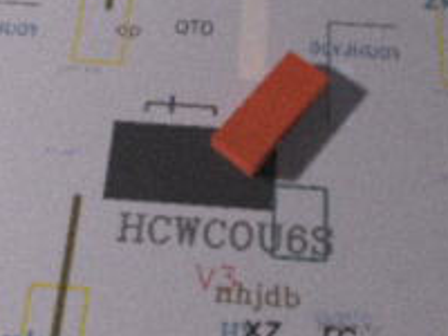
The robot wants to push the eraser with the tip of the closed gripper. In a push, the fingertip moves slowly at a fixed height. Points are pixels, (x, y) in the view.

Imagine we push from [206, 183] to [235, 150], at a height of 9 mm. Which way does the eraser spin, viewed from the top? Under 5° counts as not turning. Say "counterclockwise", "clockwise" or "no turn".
no turn
